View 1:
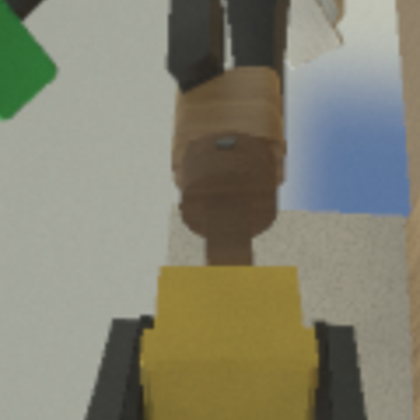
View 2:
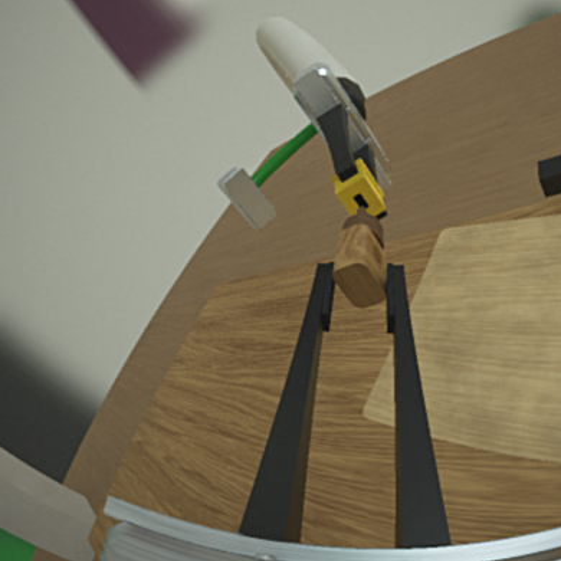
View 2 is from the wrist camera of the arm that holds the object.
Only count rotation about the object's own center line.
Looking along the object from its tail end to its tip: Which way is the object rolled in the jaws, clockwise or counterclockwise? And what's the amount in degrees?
Counterclockwise, 27 deg

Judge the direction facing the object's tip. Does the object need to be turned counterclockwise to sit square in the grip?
Yes

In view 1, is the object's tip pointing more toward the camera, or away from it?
Toward
